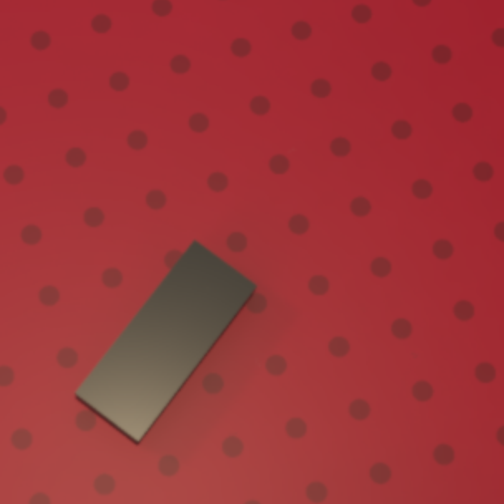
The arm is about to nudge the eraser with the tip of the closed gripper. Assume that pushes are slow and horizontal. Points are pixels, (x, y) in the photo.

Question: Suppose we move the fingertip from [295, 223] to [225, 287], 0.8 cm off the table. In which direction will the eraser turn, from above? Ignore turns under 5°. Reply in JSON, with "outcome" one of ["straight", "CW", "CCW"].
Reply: {"outcome": "straight"}
